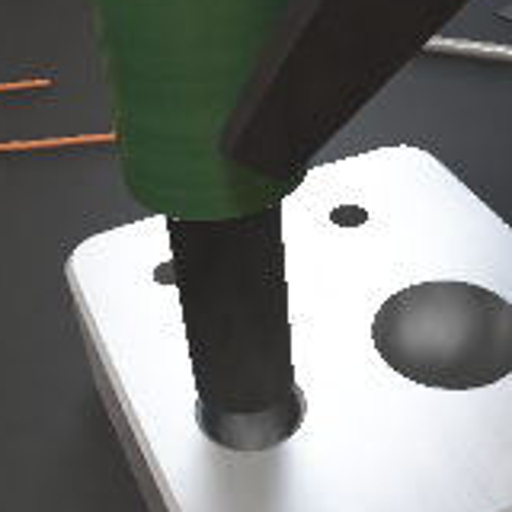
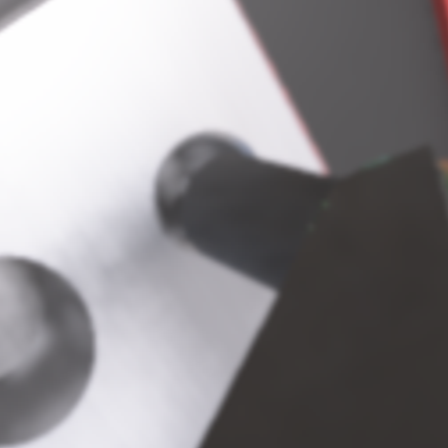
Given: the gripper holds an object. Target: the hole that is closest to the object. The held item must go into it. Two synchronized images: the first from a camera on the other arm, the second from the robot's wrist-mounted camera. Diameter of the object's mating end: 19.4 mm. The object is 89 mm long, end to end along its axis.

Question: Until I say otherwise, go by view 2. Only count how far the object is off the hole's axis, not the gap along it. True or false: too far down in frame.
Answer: True
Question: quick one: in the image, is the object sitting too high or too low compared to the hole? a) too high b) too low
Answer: b
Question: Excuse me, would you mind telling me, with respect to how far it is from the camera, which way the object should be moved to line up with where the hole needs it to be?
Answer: Nearer the camera
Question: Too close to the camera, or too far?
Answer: Too far.
